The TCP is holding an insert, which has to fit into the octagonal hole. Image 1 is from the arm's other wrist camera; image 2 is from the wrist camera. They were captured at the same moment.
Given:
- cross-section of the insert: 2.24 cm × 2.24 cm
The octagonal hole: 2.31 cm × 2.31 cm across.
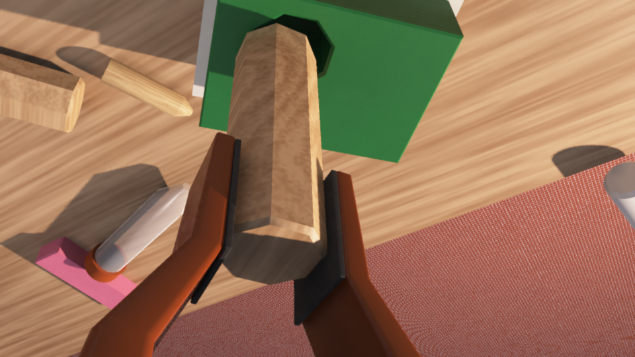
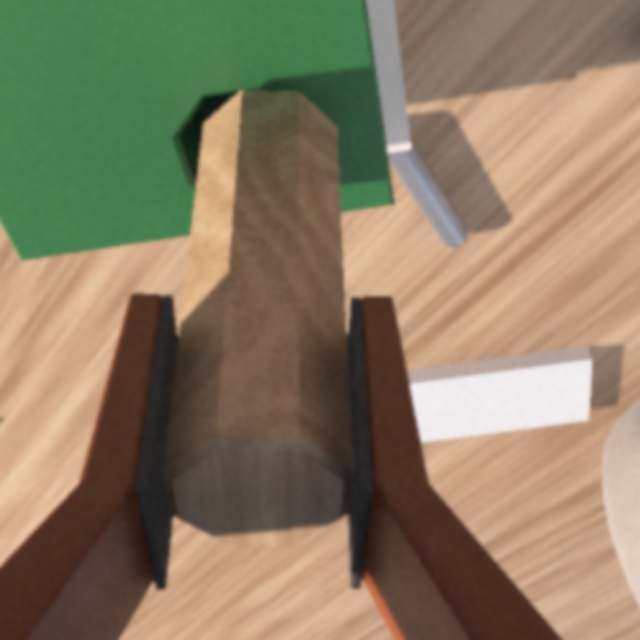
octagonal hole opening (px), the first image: (291, 52)
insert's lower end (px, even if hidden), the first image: (276, 56)
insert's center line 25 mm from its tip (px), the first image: (274, 108)
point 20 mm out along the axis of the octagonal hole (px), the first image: (290, 91)
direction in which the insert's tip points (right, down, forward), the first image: [-0.03, -0.73, 0.69]
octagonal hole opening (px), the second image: (249, 150)
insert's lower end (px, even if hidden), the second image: (271, 143)
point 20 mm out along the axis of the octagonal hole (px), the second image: (247, 224)
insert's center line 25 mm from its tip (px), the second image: (267, 236)
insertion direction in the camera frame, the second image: [-0.05, -0.74, 0.67]
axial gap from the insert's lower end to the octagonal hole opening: 1.3 mm
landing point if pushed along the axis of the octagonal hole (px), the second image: (271, 139)
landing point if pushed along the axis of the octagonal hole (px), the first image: (276, 54)
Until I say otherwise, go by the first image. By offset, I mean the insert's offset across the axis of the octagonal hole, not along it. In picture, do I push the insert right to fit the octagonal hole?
Yes
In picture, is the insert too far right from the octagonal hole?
No
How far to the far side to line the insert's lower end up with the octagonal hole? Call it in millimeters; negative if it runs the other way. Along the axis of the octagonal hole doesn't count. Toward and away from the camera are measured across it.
-0.8
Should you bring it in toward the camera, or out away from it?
In toward the camera
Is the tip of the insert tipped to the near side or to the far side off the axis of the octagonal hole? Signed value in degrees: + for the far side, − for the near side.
-1
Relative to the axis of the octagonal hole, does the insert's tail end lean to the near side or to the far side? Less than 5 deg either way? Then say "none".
none
